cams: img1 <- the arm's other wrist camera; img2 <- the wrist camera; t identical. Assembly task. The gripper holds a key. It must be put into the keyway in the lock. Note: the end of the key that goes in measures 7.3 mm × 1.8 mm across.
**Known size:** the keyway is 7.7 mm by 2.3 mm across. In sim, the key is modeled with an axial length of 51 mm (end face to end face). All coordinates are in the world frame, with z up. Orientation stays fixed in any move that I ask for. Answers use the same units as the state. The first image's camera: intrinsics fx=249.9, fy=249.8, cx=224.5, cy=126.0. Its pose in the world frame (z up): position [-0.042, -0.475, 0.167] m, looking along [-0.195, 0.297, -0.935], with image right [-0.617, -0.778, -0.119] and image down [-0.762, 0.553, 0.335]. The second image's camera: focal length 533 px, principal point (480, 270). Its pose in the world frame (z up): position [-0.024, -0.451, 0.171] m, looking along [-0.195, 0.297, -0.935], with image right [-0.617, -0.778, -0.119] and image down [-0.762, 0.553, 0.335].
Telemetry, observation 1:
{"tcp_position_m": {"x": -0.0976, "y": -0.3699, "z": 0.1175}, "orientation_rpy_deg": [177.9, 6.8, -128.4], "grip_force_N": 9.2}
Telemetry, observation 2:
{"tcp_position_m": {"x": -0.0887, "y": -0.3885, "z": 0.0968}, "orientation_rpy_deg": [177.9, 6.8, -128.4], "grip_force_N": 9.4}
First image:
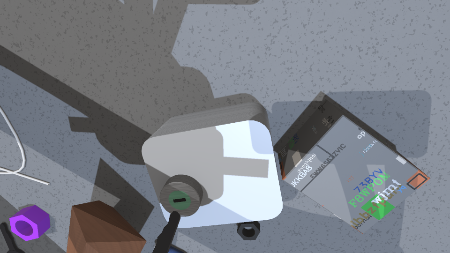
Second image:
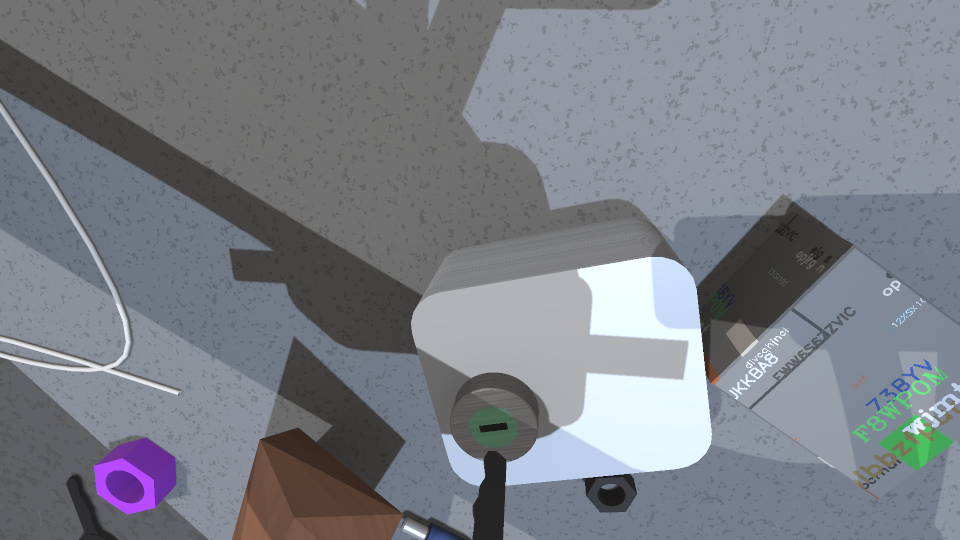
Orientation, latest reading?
[177.9, 6.8, -128.4]

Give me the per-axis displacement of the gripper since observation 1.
{"x": 0.0089, "y": -0.0186, "z": -0.0207}

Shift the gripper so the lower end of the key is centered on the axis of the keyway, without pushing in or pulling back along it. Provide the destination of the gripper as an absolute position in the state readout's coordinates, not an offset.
{"x": -0.0881, "y": -0.3880, "z": 0.0968}

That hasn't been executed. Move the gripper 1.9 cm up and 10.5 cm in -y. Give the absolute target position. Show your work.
Now at {"x": -0.0887, "y": -0.3885, "z": 0.0968}
Move by {"x": 0.0000, "y": -0.1050, "z": 0.0190}
x: -0.0887 + 0.0000 = -0.0887
y: -0.3885 - 0.1050 = -0.4935
z: 0.0968 + 0.0190 = 0.1158
So: {"x": -0.0887, "y": -0.4935, "z": 0.1158}
